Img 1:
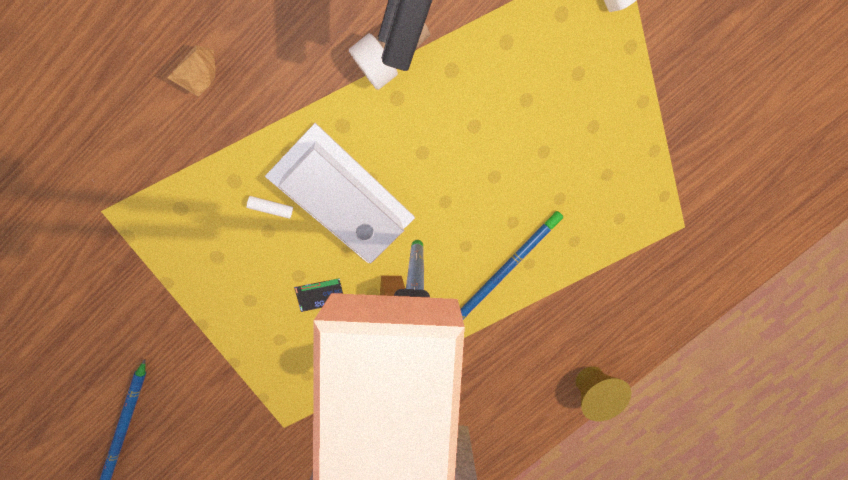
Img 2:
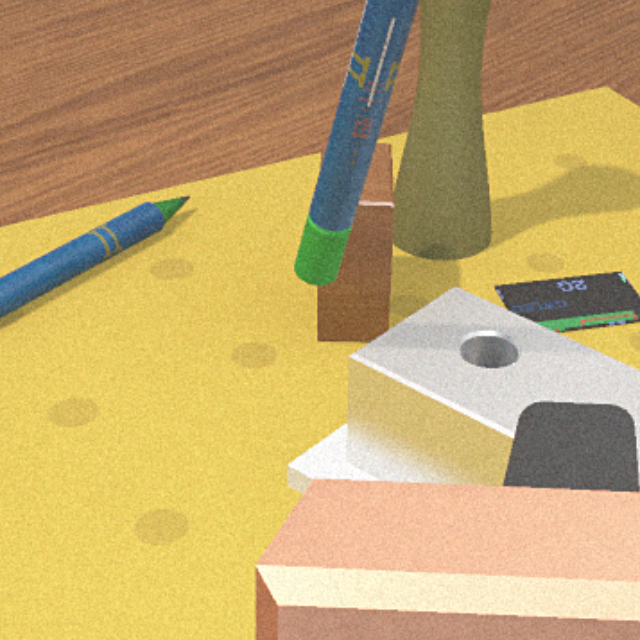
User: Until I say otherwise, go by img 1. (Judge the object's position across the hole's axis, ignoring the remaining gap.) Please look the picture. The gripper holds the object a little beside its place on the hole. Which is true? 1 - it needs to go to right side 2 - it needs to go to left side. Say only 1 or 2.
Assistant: 2
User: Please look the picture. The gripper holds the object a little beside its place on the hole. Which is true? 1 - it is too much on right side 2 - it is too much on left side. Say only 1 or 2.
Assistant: 1
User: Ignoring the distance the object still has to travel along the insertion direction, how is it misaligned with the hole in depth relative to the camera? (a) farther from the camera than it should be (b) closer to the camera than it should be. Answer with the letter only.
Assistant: a
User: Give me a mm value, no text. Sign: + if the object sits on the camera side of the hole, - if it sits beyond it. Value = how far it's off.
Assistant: -13.0
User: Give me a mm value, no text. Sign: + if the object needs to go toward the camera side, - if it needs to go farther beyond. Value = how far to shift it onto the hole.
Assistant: 13.0
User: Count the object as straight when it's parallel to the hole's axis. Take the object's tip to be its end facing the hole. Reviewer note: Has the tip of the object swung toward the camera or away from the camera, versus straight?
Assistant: The tip has swung 14° away from the camera.
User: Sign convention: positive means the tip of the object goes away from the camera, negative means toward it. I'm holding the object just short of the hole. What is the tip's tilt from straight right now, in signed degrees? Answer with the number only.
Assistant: 14
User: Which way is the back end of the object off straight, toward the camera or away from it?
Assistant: Toward the camera, by 14°.
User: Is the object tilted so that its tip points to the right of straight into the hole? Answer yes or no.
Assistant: yes
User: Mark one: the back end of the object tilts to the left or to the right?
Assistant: left
